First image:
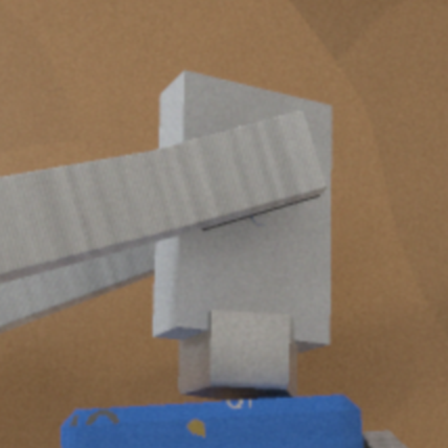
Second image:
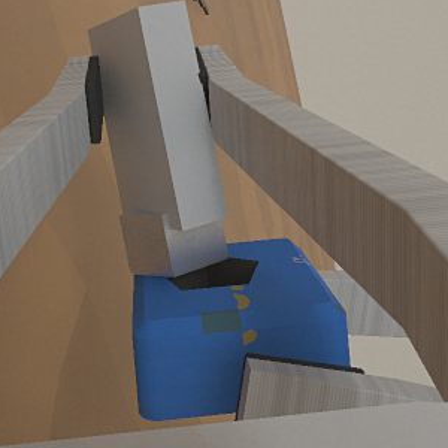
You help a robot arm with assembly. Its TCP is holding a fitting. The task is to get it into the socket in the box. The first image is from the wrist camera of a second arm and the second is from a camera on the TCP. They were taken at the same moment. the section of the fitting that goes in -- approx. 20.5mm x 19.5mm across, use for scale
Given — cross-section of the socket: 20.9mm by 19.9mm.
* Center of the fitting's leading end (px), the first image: [241, 394]
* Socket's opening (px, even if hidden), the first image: [222, 402]
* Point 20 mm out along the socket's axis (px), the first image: [215, 279]
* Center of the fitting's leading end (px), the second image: [181, 262]
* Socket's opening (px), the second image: [210, 271]
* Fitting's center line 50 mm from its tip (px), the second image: [134, 24]
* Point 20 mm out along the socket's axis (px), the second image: [202, 172]
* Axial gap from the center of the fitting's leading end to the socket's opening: 1 mm
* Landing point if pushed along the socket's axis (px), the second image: [182, 268]
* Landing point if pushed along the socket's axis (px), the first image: [241, 402]
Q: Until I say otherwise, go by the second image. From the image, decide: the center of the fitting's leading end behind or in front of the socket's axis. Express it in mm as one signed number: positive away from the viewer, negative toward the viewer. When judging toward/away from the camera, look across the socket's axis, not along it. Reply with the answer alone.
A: 3
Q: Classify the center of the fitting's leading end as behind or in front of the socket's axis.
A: Behind
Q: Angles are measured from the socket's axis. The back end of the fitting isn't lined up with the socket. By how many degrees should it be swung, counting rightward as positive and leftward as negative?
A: +6.7°
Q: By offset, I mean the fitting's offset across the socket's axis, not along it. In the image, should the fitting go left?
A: No
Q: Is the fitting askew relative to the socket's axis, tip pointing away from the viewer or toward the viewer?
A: Toward
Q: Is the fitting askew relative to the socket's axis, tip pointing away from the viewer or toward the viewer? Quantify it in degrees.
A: Toward, 4.3°
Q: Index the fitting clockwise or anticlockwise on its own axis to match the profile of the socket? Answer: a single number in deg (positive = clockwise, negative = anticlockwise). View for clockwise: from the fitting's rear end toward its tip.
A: 25.2
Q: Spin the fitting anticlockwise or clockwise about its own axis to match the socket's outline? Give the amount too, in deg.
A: Clockwise, 25.2°
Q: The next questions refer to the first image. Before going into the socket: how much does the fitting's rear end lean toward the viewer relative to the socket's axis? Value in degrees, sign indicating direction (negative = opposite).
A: -6.6
